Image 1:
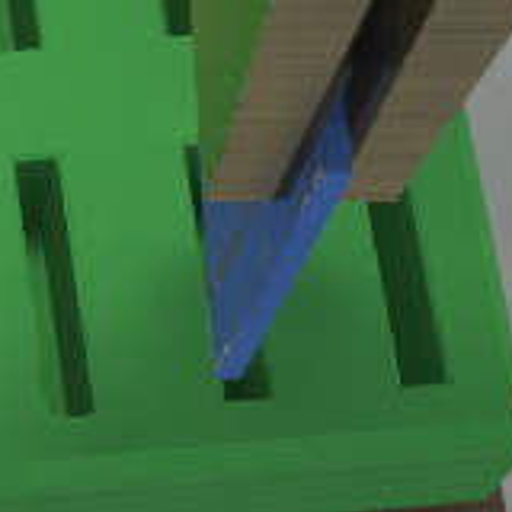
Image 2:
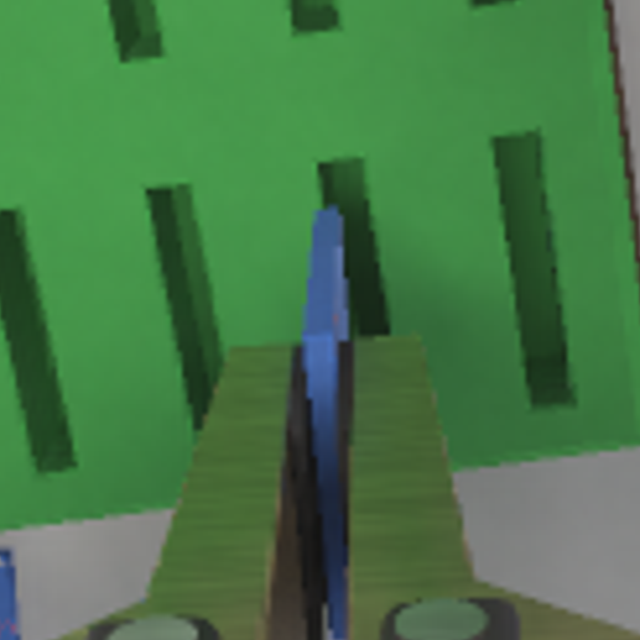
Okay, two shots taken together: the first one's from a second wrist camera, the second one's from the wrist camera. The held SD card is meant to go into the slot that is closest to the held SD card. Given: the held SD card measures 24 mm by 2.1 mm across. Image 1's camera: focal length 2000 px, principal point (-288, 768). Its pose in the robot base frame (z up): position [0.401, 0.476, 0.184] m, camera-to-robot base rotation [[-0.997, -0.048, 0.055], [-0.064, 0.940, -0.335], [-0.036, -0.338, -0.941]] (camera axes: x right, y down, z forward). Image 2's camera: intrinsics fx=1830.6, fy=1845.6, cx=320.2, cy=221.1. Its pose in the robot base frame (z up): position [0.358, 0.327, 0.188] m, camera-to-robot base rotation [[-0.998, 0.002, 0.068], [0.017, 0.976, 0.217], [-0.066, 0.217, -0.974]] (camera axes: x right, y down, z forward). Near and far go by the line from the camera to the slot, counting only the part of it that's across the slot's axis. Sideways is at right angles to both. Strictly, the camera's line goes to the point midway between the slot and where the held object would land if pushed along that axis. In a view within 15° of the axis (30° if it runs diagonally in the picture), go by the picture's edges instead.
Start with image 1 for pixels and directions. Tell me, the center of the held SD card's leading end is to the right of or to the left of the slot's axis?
left
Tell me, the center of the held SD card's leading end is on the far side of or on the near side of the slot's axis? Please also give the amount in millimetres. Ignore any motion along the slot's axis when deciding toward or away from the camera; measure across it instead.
near side, 2.4 mm
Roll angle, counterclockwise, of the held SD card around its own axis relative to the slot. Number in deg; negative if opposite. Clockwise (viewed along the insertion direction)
-5
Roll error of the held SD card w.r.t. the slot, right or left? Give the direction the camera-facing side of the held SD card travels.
left
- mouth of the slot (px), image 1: (227, 267)
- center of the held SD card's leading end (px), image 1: (217, 255)
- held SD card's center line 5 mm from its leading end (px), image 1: (231, 224)
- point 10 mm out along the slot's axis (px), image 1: (252, 209)
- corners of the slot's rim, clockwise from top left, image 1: (183, 143), (227, 139), (271, 396), (226, 400)
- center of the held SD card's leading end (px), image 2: (337, 338)
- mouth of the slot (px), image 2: (361, 298)
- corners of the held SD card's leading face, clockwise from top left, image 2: (314, 208), (338, 207), (360, 462), (336, 464)
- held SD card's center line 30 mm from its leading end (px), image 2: (331, 481)
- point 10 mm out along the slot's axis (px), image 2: (358, 337)
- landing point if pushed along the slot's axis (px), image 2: (340, 317)
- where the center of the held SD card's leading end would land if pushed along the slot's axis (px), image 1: (205, 285)
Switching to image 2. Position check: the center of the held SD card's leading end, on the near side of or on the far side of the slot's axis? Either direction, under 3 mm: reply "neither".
neither
